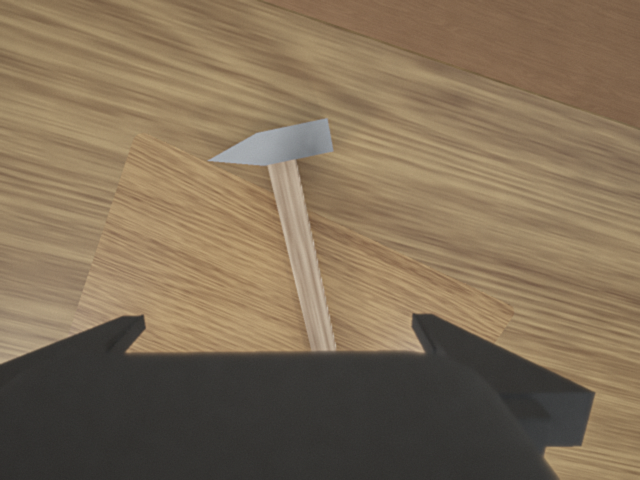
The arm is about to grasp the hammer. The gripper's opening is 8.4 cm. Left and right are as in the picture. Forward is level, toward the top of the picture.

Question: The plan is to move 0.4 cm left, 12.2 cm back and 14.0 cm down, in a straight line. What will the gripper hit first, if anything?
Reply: Nothing

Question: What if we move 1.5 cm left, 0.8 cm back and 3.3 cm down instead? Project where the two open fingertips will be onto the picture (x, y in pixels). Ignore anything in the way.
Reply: (147, 298) and (353, 297)

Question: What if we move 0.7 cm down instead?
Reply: (154, 311) and (406, 310)
